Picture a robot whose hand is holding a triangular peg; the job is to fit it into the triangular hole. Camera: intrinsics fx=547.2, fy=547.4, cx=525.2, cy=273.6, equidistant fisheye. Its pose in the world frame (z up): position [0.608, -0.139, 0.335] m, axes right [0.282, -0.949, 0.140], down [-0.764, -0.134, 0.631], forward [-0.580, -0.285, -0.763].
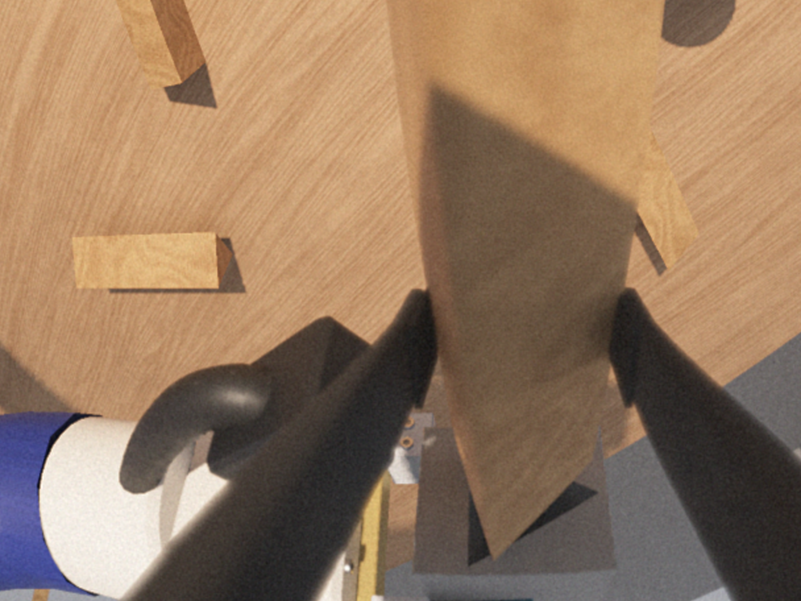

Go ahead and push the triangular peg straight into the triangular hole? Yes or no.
No. Twist the triangular peg 16° clockwise, as seen from its tail end. Then push it straight in.

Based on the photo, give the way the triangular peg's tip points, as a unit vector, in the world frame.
[-0.96, -0.29, -0.05]
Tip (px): (513, 484)
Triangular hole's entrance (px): (512, 496)
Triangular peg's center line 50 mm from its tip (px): (508, 370)
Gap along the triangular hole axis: 7.0 mm
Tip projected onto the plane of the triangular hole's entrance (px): (513, 494)
